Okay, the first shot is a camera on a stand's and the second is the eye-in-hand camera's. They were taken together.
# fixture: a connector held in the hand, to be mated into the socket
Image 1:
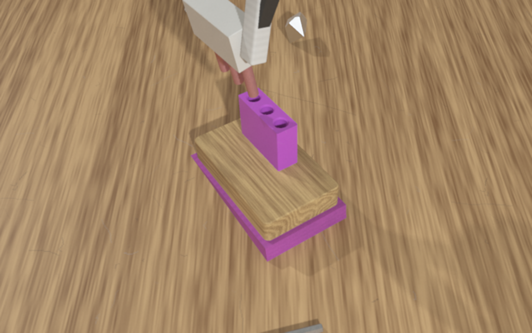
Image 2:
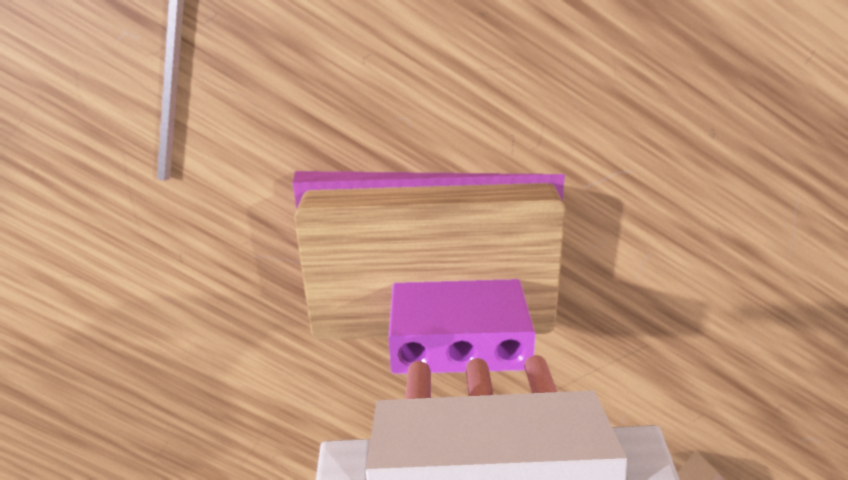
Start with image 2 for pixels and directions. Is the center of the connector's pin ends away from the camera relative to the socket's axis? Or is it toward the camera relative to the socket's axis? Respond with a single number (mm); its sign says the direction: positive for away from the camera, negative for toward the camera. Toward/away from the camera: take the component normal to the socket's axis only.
-12.6

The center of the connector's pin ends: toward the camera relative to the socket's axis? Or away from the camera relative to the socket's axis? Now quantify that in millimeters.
12.6 mm toward

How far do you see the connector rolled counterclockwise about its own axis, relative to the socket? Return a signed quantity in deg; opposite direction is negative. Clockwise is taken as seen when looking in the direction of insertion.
2

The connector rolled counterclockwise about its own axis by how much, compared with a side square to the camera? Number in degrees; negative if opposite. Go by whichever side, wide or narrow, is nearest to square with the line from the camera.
-5

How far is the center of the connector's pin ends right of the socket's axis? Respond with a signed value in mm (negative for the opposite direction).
3.1

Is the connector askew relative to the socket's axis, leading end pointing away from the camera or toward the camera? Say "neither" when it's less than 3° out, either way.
Away

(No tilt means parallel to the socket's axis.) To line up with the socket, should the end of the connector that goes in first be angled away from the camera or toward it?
toward
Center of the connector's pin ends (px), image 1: [239, 81]
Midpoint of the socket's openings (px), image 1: [266, 109]
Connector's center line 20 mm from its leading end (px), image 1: [228, 46]
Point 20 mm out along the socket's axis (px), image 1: [265, 75]
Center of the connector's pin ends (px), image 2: [477, 368]
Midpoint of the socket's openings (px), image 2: [461, 353]
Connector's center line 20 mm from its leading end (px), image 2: [485, 425]
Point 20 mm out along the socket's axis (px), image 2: [467, 410]
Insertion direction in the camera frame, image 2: [0.00, -0.47, 0.88]
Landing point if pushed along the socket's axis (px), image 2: [469, 309]
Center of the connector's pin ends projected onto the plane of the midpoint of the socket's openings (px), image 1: [242, 117]
